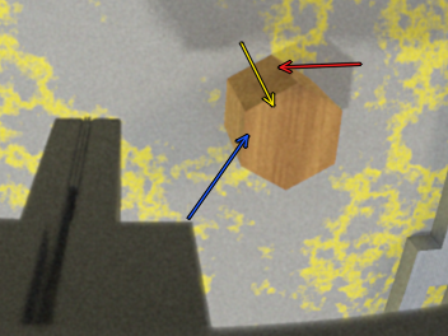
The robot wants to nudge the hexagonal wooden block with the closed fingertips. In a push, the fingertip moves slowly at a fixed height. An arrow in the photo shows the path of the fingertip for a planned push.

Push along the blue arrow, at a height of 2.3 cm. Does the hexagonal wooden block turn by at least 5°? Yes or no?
Yes

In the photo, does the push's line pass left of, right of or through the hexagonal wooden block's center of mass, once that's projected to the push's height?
Left of it

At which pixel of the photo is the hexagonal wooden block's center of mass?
(278, 119)

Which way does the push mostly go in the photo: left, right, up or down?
up

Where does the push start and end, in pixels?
From (188, 218) to (247, 135)
